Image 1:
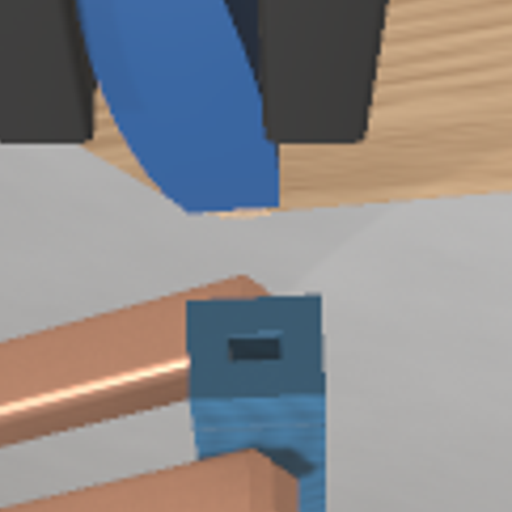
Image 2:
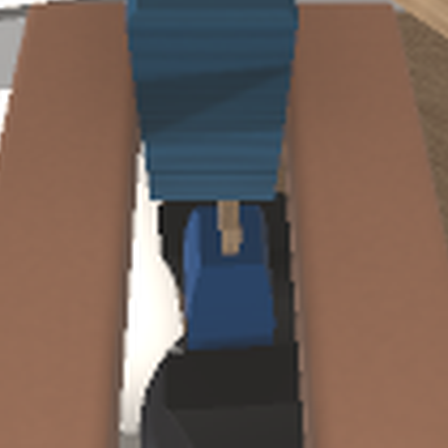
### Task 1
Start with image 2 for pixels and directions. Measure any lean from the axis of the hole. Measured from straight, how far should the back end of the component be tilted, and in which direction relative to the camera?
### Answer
8°, away from the camera
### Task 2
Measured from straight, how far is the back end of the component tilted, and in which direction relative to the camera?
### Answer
8°, toward the camera
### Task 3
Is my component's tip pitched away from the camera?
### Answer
Yes.
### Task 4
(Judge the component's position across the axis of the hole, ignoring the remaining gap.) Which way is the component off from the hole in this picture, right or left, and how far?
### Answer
Right, 2.0 mm
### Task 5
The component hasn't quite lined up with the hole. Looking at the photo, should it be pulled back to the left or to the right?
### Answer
It should be pulled back to the left.
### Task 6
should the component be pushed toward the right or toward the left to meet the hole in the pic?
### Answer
toward the left
